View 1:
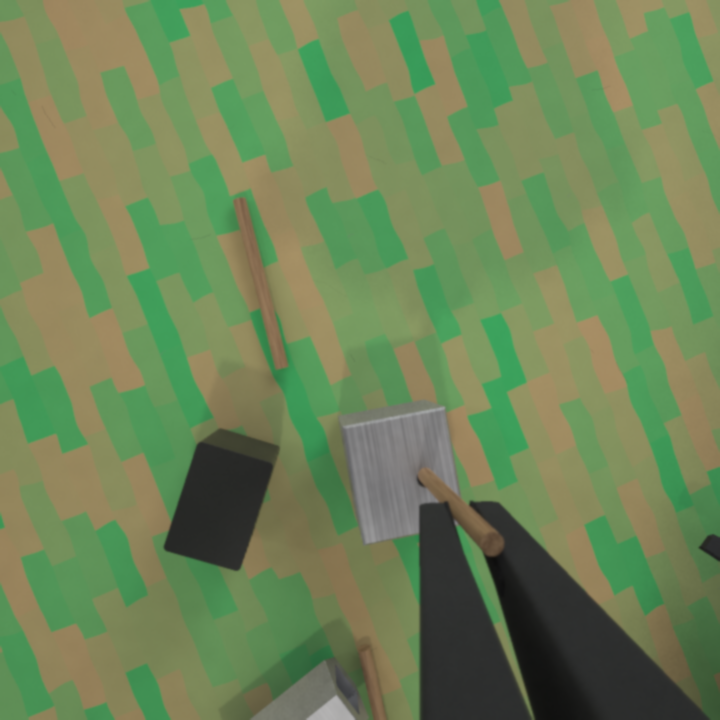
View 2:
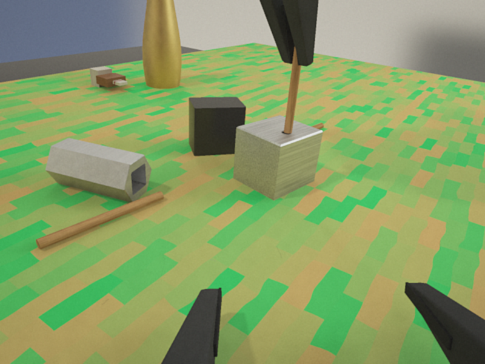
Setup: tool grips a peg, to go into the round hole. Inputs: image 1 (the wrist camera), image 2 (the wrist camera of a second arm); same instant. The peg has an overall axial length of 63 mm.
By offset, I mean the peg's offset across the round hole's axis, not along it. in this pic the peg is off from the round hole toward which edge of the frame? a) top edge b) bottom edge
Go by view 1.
a

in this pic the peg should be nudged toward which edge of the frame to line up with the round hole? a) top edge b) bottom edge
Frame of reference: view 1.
b

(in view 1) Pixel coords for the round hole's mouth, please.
[425, 478]

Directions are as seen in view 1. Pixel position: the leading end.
[425, 475]

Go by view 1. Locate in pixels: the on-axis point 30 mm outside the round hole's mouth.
[449, 504]

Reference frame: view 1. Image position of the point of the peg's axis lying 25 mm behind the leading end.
[444, 495]

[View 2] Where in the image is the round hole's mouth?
[286, 132]

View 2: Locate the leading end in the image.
[287, 131]

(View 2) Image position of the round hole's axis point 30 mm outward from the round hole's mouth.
[293, 78]

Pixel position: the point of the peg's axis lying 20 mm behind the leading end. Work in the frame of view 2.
[292, 96]

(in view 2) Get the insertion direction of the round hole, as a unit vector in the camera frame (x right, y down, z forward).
[-0.07, 0.88, 0.47]

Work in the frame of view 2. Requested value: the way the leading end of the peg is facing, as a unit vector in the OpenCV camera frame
[-0.07, 0.88, 0.47]

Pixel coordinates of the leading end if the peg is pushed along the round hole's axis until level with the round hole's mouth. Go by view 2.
[287, 132]

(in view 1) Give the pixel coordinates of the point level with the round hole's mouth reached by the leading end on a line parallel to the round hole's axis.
[425, 475]
